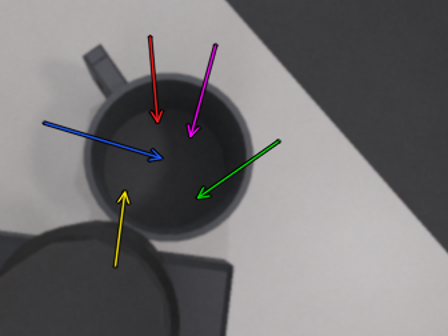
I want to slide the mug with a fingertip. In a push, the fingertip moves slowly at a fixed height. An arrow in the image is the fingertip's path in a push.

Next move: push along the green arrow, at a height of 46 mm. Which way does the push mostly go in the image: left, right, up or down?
left

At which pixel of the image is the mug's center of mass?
(159, 155)

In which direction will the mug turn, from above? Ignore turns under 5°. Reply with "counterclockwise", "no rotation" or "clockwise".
clockwise
